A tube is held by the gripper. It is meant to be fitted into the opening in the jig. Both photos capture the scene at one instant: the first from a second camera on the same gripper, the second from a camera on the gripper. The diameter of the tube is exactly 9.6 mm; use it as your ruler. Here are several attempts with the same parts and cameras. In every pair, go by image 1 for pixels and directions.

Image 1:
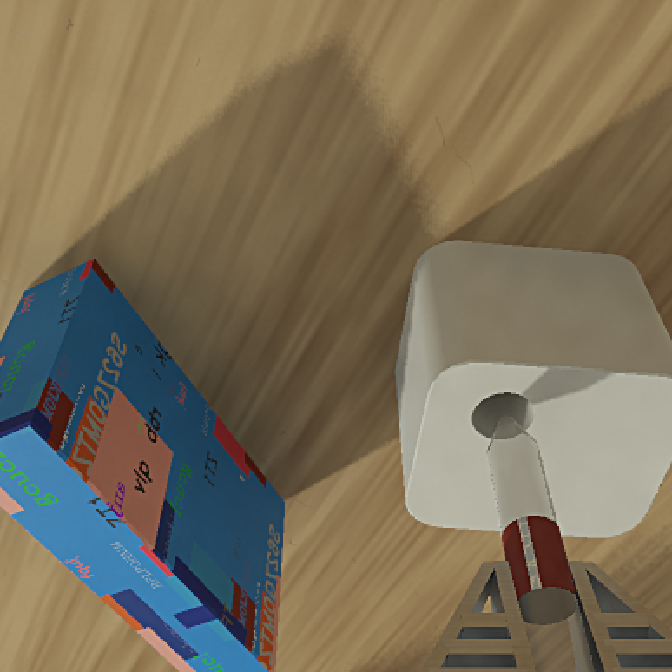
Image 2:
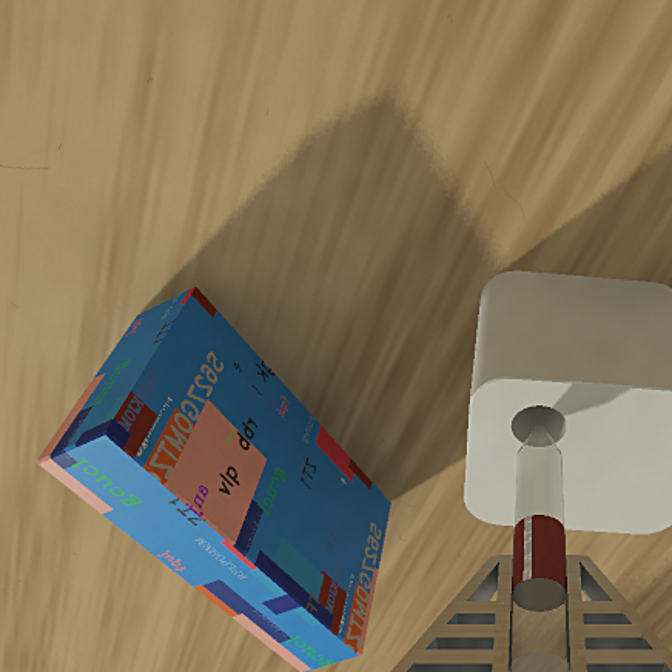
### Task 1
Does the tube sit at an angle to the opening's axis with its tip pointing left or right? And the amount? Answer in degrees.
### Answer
0°
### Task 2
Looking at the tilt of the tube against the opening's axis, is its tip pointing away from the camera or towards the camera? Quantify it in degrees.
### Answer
0°
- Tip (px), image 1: (505, 420)

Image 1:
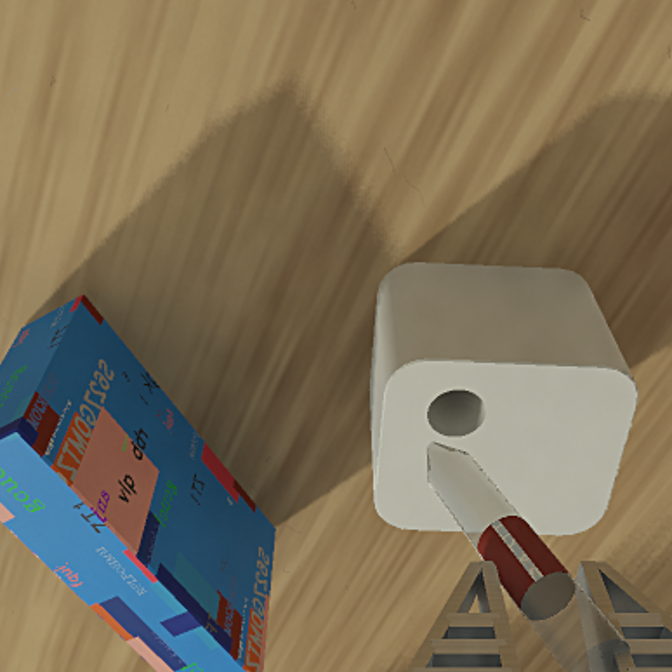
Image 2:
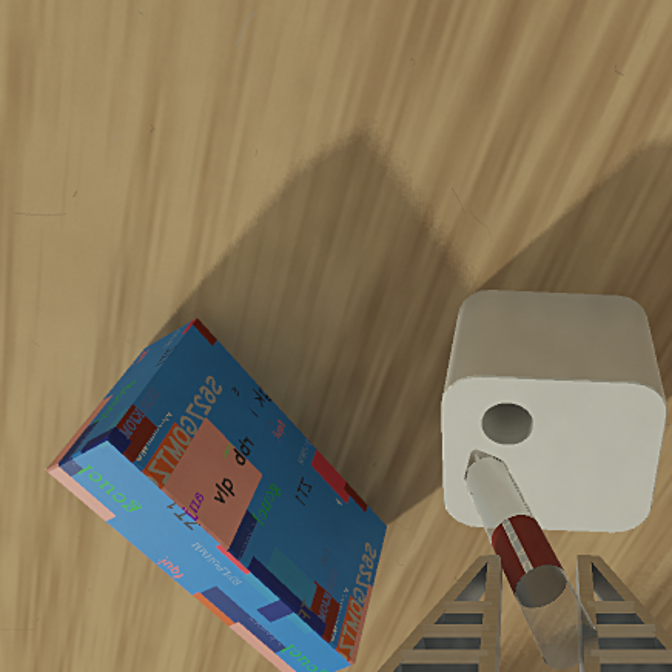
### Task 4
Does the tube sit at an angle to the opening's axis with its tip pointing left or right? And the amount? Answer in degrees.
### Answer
Left, 20°
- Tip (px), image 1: (432, 447)

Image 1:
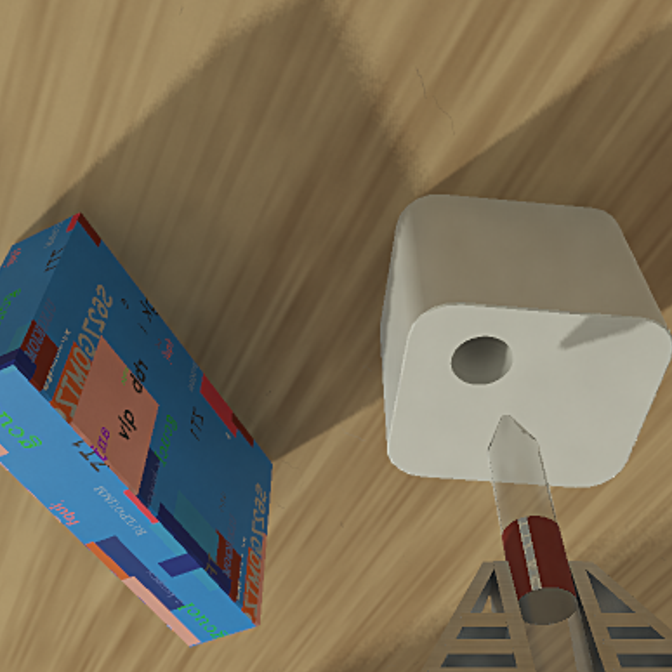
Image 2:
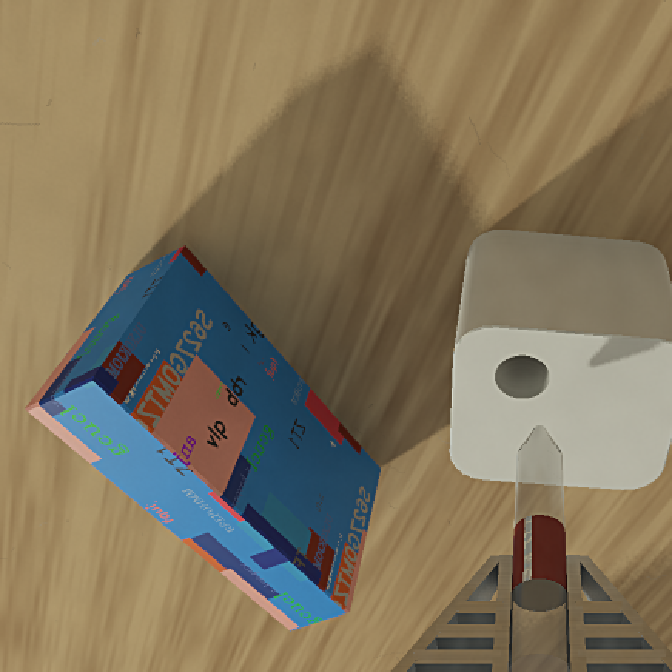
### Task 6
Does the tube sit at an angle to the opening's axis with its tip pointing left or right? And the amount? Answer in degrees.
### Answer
0°
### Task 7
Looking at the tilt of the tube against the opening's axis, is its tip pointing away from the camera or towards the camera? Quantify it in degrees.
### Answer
Towards, 1°
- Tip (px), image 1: (506, 419)

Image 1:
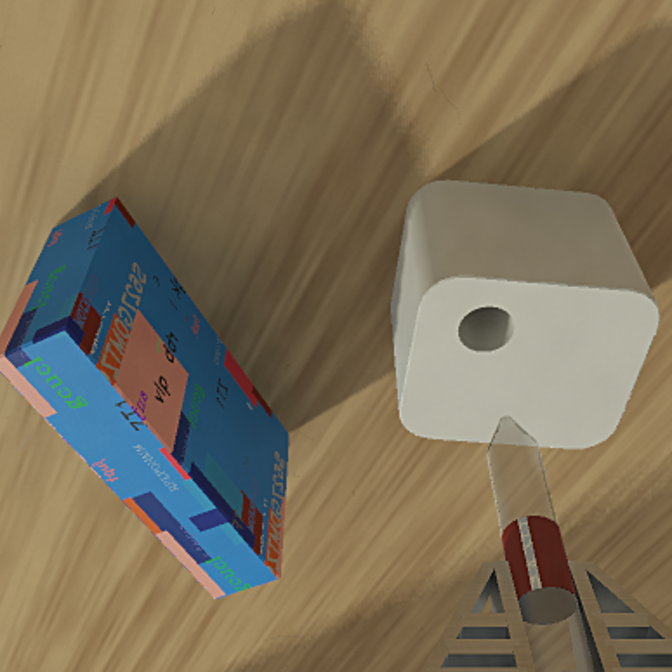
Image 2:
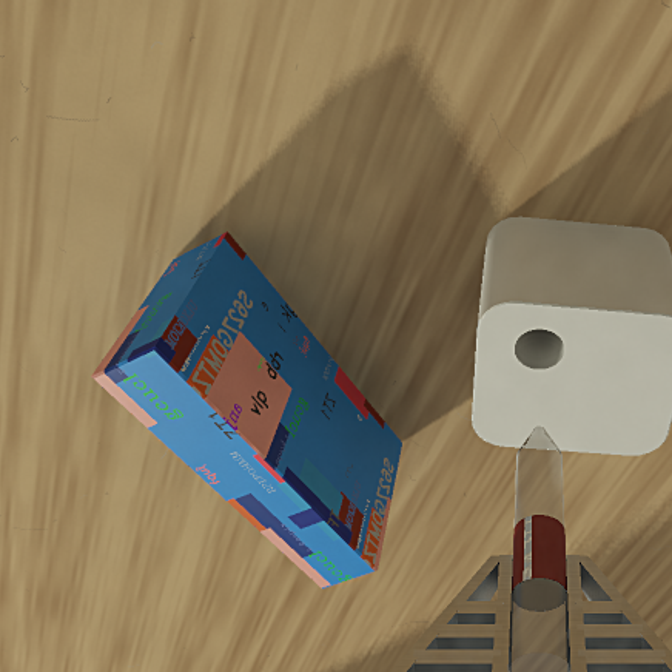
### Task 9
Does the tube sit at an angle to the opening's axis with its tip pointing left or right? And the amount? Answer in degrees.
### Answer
0°
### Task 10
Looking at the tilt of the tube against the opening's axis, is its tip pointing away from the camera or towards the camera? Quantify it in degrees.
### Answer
0°
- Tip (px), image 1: (505, 420)
